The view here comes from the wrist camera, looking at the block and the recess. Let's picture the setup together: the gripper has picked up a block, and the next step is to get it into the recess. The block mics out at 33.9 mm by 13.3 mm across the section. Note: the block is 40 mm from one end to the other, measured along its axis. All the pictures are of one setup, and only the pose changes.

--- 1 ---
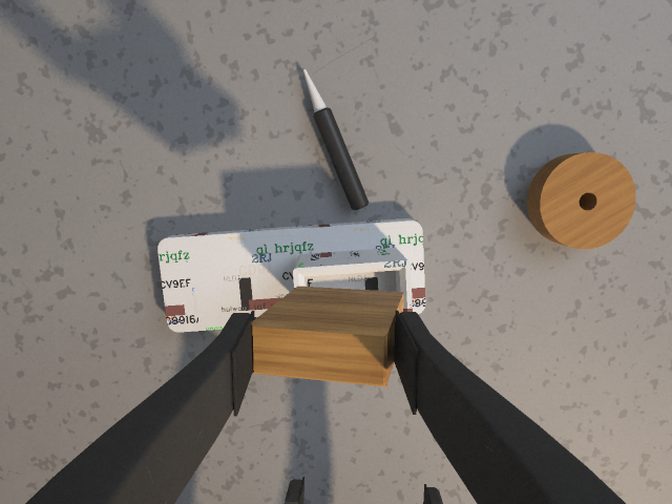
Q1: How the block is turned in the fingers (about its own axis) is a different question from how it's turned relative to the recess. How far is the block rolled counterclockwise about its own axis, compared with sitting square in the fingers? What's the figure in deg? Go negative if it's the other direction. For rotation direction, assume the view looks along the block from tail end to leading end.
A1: 0.1

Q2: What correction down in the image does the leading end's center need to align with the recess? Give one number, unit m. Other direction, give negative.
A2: 0.0022

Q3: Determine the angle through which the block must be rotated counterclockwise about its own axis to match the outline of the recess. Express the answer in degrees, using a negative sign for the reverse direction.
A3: 4.0

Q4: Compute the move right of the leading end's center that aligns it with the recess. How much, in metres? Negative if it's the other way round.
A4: 0.0027
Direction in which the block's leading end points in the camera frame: [0.23, -0.17, 0.96]

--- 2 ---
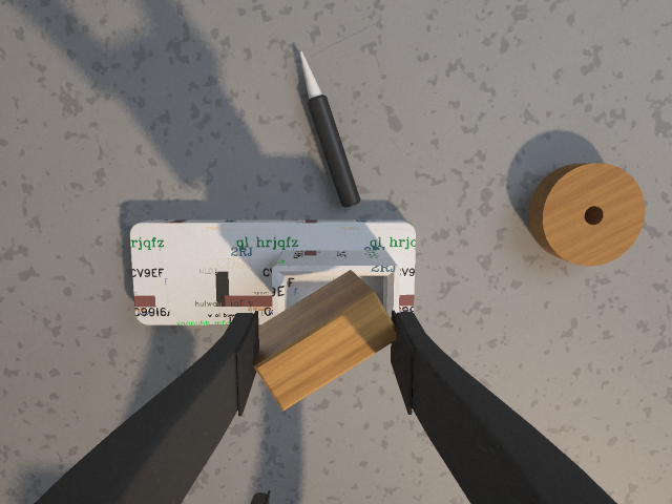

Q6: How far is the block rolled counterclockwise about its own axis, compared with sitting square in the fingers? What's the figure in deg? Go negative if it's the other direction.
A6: 31.0

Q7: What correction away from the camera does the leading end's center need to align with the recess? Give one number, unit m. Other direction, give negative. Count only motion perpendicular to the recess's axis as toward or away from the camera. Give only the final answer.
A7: -0.0017

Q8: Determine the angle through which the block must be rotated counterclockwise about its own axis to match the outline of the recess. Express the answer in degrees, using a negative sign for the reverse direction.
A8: -30.8

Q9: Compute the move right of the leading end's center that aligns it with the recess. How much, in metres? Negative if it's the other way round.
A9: 0.0068
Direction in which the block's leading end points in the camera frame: [-0.12, -0.10, 0.99]

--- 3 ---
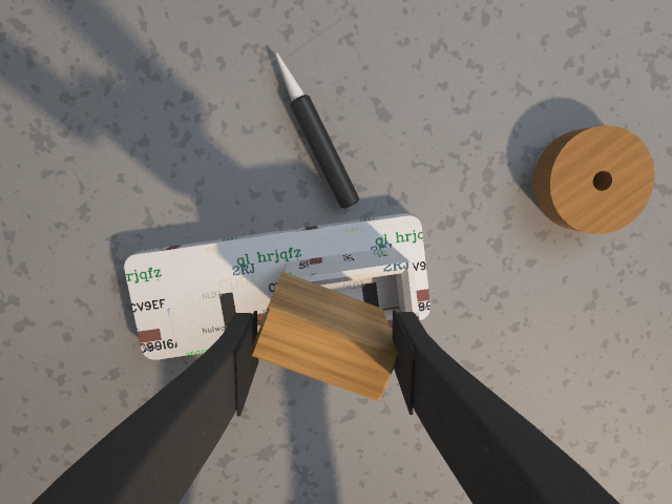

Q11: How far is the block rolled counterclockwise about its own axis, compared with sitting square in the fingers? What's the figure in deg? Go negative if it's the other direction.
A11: -21.2

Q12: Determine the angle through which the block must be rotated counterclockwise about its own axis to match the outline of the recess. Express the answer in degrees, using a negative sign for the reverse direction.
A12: 29.0

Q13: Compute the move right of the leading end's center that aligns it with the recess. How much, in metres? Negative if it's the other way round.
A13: 0.0084
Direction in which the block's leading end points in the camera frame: [-0.02, -0.17, 0.99]

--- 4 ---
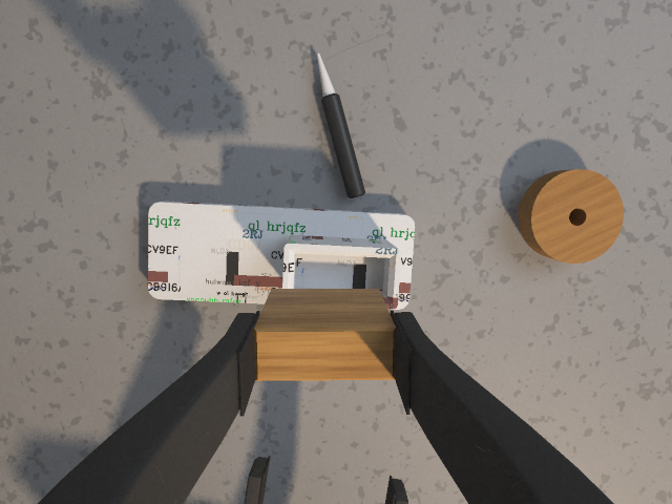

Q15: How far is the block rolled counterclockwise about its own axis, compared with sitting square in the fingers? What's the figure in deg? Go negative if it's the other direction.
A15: 0.0

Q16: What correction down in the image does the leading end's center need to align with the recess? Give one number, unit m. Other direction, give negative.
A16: -0.0051

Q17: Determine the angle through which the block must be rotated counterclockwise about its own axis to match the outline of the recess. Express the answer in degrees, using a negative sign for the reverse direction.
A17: -3.2

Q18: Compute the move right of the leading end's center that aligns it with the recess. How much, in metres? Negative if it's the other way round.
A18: 0.0069
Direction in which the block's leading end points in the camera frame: [-0.02, -0.17, 0.99]

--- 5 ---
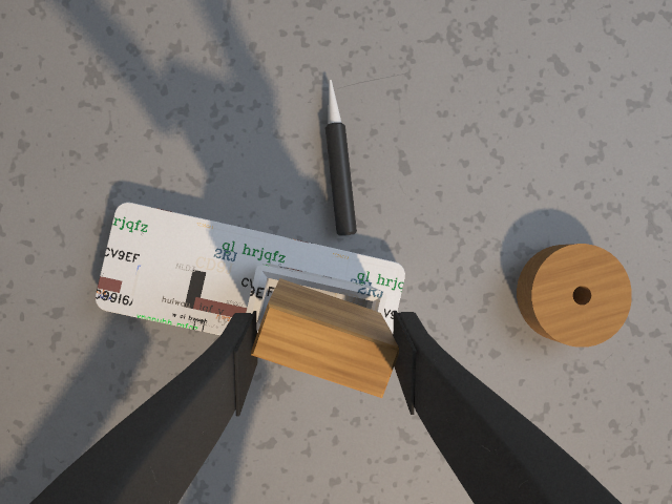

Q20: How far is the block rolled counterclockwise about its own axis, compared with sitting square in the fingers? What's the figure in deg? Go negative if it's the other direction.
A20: -19.5

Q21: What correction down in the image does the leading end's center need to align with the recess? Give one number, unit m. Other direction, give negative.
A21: -0.0003

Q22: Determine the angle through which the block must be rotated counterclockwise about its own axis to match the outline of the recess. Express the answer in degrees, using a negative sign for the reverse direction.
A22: 6.6

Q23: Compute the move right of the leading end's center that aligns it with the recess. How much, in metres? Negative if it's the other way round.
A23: -0.0025
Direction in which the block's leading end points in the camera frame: [-0.04, -0.10, 0.99]

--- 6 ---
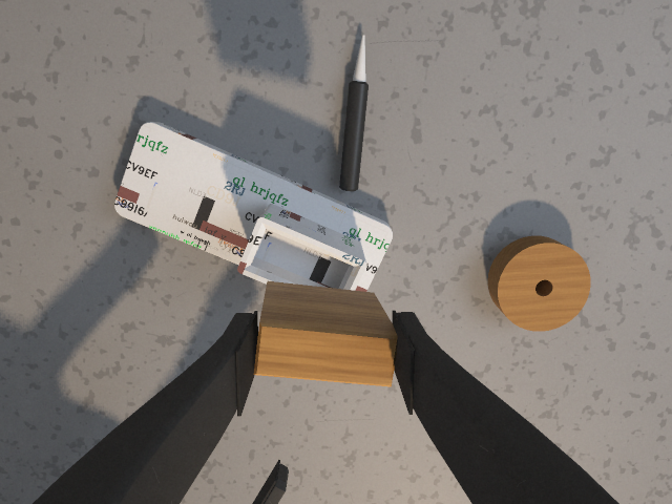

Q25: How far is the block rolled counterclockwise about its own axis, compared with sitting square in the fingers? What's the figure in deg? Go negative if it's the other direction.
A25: -7.6

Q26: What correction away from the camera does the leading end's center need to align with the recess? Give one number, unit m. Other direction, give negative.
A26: -0.0037

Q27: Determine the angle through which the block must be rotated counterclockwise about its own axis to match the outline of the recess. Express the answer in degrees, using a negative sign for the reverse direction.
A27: -16.1

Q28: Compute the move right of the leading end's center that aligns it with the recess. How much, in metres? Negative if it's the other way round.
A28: -0.0070
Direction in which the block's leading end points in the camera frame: [-0.09, -0.19, 0.98]

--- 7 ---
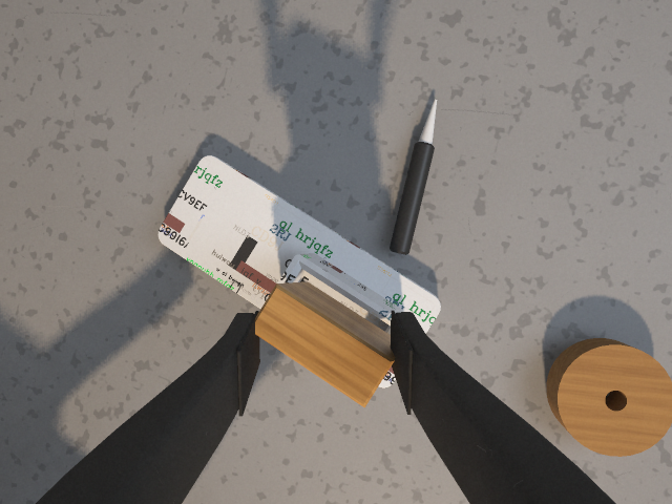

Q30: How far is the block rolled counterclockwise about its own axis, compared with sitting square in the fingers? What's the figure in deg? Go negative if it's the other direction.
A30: -32.3

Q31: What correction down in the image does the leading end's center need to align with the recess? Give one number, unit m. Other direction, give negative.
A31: -0.0025

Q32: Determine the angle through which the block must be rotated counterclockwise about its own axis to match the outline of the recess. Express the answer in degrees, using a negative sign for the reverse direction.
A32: -0.6

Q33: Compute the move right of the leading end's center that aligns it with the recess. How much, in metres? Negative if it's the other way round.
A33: -0.0035
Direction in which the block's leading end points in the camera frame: [0.14, 0.05, 0.99]

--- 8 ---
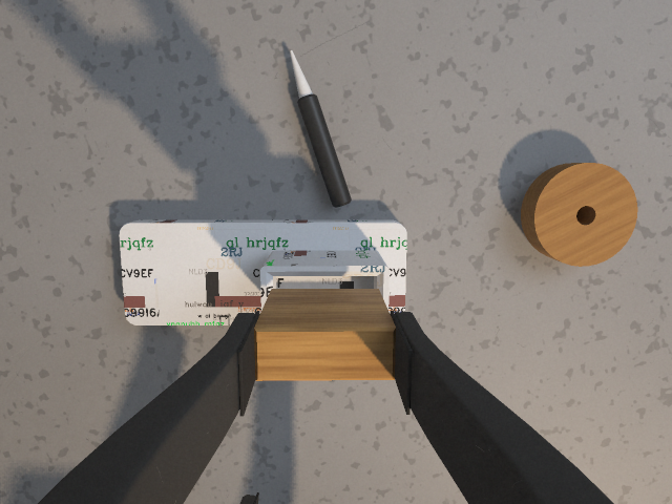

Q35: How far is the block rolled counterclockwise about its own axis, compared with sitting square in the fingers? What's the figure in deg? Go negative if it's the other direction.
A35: 0.0

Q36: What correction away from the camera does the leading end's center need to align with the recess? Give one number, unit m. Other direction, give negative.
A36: 0.0000

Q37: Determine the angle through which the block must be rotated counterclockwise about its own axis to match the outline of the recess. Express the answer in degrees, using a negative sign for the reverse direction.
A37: 0.0

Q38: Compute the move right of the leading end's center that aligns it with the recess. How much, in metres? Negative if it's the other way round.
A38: 0.0000
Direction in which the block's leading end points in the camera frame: [-0.02, -0.17, 0.99]
